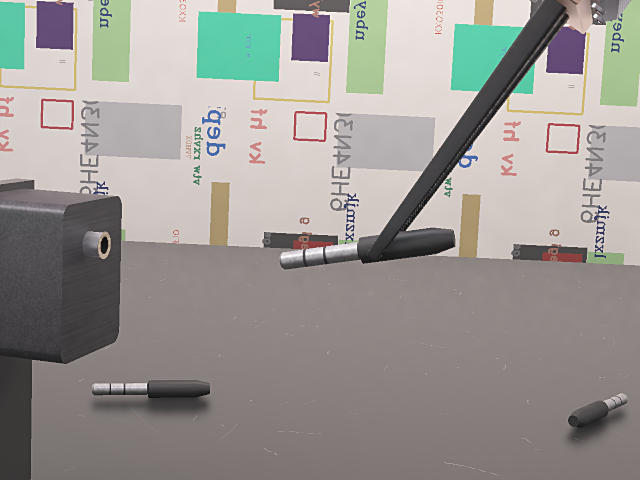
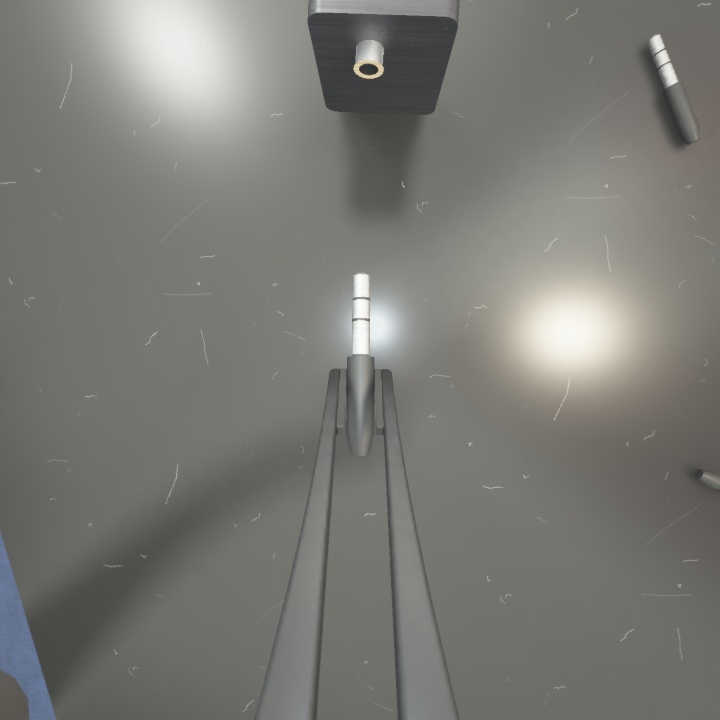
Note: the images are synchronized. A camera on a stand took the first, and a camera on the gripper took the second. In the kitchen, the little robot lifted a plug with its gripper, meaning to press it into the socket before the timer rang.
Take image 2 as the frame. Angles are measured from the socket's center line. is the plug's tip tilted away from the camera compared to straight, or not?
yes
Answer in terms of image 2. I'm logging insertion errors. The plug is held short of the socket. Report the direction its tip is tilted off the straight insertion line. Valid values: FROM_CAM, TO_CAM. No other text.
FROM_CAM
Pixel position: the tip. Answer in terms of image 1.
[281, 261]
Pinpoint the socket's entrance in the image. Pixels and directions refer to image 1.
[104, 245]
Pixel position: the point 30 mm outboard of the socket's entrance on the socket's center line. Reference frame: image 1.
[177, 252]
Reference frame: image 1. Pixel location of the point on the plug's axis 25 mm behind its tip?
[348, 252]
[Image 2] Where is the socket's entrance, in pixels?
[368, 69]
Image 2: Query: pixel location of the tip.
[361, 274]
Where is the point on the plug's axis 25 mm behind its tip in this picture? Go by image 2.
[360, 343]
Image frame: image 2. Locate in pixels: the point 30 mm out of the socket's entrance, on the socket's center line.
[363, 159]
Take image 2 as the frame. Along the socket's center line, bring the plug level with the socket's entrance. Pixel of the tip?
[372, 69]
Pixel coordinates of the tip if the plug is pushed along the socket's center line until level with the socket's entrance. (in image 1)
[106, 244]
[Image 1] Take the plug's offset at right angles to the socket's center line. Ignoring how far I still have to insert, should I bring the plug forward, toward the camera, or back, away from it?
I should bring it forward.
